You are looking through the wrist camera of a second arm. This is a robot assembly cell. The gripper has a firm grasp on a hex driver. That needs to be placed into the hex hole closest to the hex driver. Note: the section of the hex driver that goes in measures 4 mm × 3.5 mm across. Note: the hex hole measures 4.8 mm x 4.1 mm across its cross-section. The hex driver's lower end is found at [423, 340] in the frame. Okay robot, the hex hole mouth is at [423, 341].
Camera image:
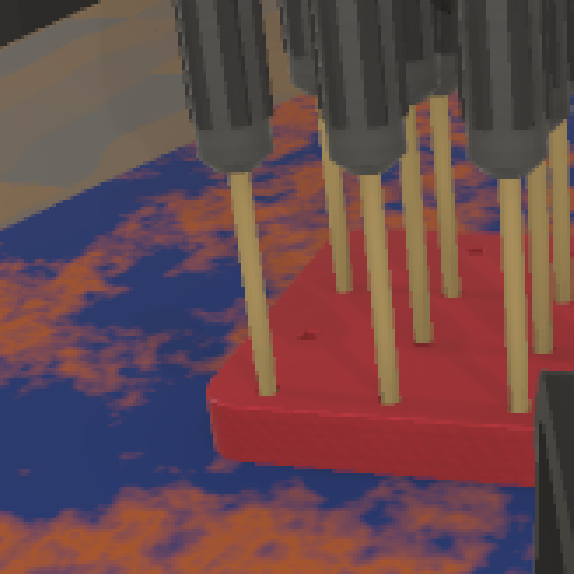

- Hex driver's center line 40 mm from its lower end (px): [410, 163]
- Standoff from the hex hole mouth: 1.1 mm
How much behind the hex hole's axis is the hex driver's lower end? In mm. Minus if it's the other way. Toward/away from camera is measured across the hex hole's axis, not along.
-1.7
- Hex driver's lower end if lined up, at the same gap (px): [423, 337]
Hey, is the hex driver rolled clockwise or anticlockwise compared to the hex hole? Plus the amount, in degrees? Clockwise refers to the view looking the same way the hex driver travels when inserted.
Unclear from this view: somewhere between 73.0 deg clockwise and 13.0 deg anticlockwise. A closer look or another angle would help.
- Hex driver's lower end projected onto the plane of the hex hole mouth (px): [424, 344]
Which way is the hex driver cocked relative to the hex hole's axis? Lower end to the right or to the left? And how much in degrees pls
0.0 deg
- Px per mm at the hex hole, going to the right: 4.6
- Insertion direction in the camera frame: [0.09, 0.87, 0.49]
